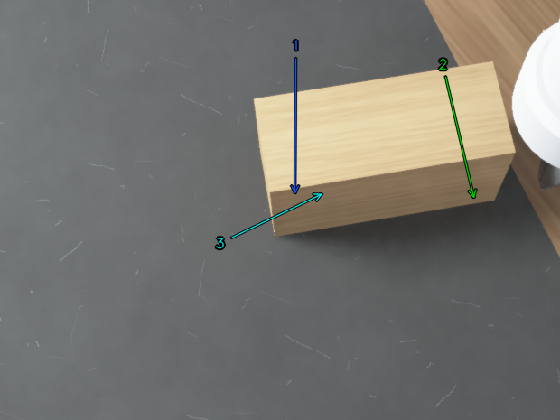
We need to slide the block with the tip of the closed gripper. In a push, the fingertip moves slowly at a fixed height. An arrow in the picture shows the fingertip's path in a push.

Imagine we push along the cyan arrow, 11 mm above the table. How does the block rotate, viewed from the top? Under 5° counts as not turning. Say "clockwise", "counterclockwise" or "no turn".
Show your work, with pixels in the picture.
The push goes from (231, 237) to (321, 194).
In the picture, it goes mostly right.
The center of mass is at (379, 152). Projected to the push's height, it's at (377, 168).
The push's line passes through the center of mass.
Pushing right, through the center of mass, slides it with almost no turn.
Answer: no turn
